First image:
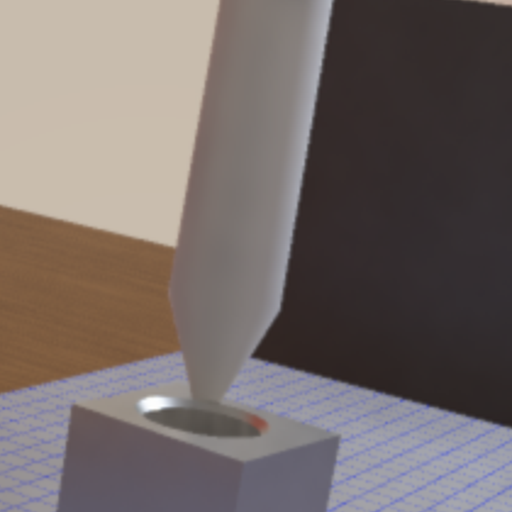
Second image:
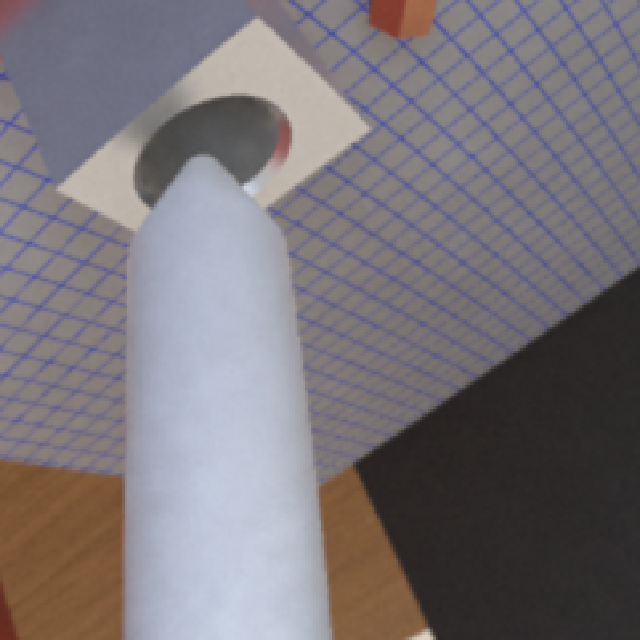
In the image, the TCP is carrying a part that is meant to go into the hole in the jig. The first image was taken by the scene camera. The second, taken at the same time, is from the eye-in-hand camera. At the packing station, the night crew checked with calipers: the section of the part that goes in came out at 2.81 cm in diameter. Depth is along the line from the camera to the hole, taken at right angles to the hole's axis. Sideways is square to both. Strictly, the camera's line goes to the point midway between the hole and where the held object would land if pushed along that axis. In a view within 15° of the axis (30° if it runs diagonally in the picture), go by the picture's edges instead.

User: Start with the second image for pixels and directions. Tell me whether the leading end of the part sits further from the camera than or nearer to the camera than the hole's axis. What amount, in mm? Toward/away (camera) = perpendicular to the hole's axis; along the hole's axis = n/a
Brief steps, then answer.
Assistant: The second image: tip at [202, 168], hole at [214, 159]
The first image: tip at [206, 400], hole at [202, 417]
Let g be the gap along the axis, d the offset away from the second image's camera, and s the offset to the right in the second image
s ≈ -2.9 mm
In the second image it looks 0.6 mm out along the axis: 0.76 g + 0.65 d + 0.01 s = 0.6
In the first image it looks 4.1 mm out along the axis: 0.97 g - 0.16 d - 0.19 s = 4.1
Solving: g = 3.2 mm, d = -2.8 mm
Final answer: Nearer, 2.8 mm

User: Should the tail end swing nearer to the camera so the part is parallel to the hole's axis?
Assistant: No

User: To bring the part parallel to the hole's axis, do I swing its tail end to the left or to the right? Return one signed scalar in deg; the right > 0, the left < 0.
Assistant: 15

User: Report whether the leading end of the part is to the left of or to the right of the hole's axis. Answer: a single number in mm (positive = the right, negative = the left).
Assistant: -2.9
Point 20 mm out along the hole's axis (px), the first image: [215, 338]
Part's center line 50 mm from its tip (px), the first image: [240, 205]
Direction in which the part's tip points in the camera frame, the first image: [-0.17, 0.98, -0.08]
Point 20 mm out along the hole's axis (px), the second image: [253, 230]
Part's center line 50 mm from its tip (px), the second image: [214, 364]
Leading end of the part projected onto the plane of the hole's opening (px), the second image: [196, 158]
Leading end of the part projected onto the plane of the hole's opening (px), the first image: [204, 413]
